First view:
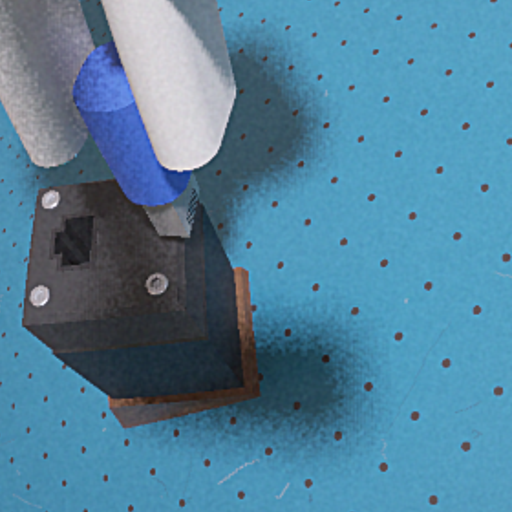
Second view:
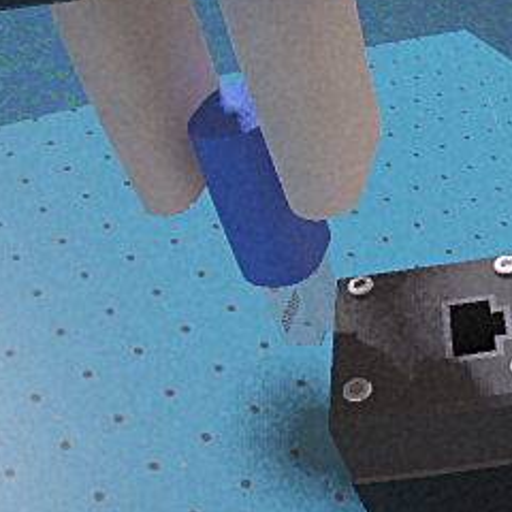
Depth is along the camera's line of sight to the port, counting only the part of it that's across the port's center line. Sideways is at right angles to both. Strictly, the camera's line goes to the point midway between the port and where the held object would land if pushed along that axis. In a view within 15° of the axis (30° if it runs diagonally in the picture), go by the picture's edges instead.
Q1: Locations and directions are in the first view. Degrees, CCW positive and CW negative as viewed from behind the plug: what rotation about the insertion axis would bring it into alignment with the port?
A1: 12°
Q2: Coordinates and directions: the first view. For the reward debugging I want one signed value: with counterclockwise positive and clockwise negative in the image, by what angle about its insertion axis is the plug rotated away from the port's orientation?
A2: -12°
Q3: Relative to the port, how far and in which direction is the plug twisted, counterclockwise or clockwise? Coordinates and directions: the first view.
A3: It's twisted 12° clockwise.
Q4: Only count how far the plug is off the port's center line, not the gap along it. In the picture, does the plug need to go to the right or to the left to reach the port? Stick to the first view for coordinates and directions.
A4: It needs to go to the left.
